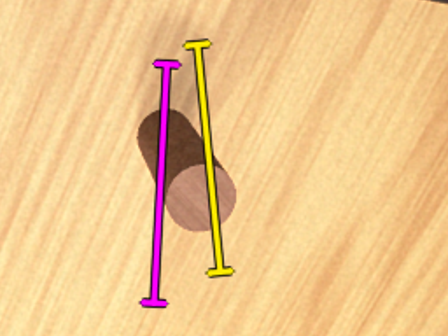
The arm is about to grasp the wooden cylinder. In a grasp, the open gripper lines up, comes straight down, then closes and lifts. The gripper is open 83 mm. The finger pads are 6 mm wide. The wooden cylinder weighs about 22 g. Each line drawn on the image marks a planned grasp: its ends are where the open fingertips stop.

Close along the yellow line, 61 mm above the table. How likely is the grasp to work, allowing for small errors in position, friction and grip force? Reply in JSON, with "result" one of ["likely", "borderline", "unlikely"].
{"result": "likely"}
